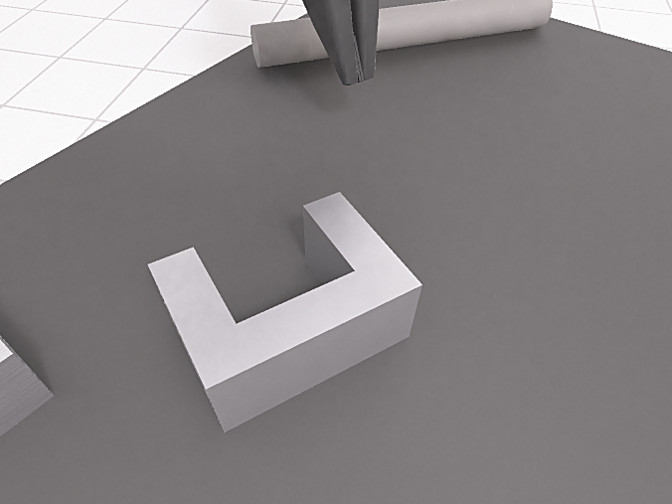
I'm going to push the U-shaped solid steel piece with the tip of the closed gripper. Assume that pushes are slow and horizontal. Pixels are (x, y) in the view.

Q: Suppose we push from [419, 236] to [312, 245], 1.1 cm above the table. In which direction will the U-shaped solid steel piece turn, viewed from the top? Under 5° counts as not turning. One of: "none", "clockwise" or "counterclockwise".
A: counterclockwise
